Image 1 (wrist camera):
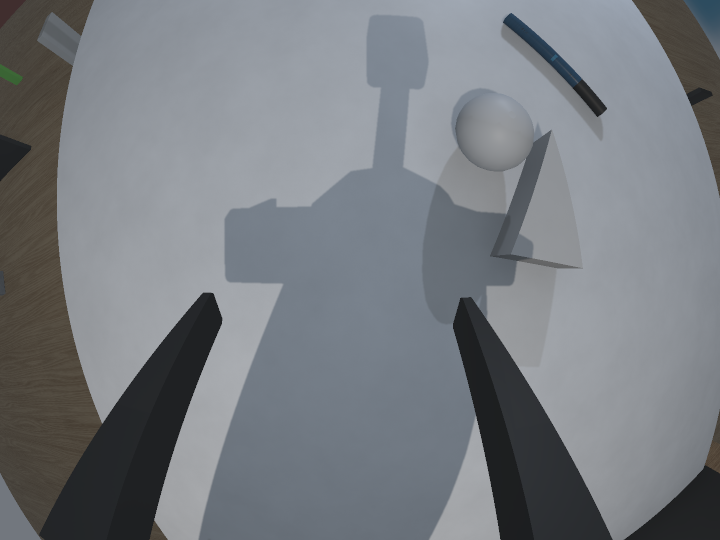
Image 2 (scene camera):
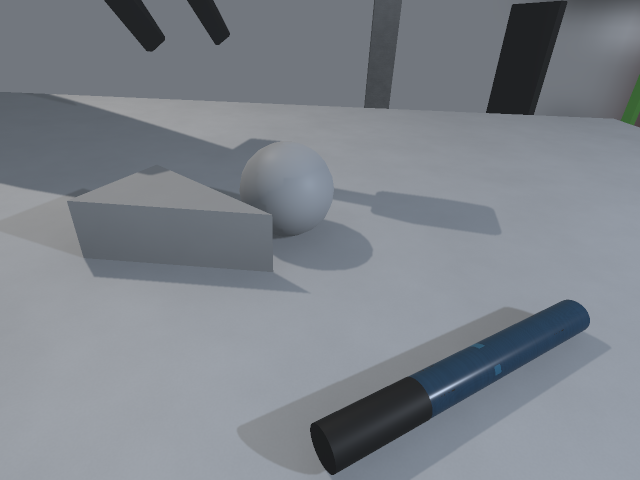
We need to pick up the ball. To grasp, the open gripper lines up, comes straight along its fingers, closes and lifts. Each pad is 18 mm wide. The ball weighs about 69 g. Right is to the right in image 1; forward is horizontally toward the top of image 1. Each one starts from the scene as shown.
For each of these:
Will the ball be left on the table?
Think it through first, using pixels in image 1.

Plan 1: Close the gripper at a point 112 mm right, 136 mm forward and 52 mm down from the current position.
Open fingertips: [435, 88] and [562, 112]
Their height above the table: 53 mm
Way in: clear.
The fingers overlap it by 15 mm from their tips.
They meet a corner or a slope.
That's too steep for friction to hold.
Answer: Yes.

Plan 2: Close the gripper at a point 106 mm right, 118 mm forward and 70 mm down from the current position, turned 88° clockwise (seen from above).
Open fingertips: [480, 73] and [498, 196]
Their height above the table: 34 mm
Way in: clear.
The fingers overlap it by 24 mm from their tips.
Width at the pads: 58 mm
Once gripped, the pads press on it about 15° from head-on.
Weight: about 69 g
Center of mass: [494, 132]
The pads can hold that.
Answer: No.
